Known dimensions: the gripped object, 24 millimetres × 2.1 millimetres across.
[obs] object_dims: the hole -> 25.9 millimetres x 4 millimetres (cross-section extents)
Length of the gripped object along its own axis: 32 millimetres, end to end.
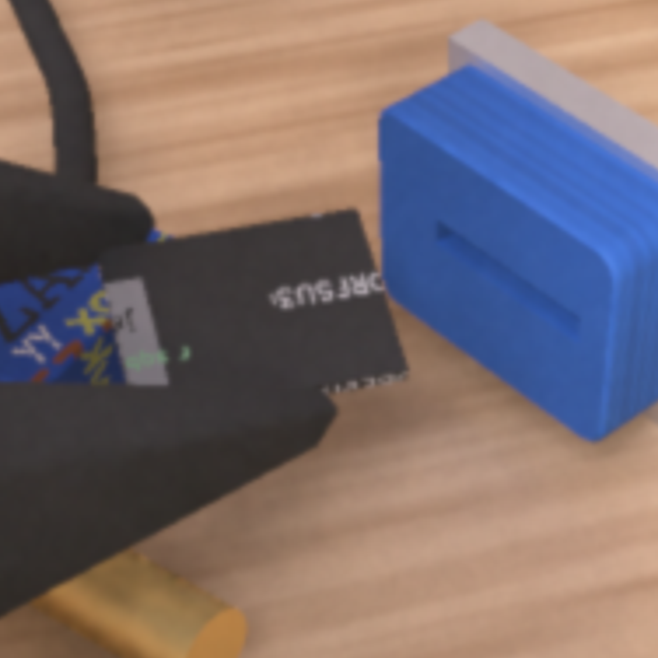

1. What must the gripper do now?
Tilt the gripped object's rear end 20.0° down in the image and 17.9° closer to the camera, pivoting on its leading end. Roll it 14.2° counterclockwise, as seen from its rear end. Shift the gripped object 6.3 mm down in the image and 2.2 mm farther from the camera. Then push it straight in.
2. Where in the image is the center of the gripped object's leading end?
(382, 292)
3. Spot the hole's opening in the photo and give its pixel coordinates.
(505, 279)
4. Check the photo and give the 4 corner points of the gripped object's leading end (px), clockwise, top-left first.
(357, 207), (409, 369), (408, 379), (357, 218)
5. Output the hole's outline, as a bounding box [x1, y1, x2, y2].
[435, 217, 580, 343]
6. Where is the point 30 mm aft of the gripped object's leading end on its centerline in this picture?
(133, 335)
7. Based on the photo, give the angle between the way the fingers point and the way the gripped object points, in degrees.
43.1°
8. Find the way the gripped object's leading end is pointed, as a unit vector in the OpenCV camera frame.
[0.96, -0.21, 0.20]
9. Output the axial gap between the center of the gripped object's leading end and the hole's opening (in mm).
17.5 mm
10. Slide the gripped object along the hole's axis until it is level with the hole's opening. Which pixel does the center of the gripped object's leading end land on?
(488, 229)
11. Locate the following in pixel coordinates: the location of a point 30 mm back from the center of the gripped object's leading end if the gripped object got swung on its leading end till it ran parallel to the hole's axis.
(183, 408)
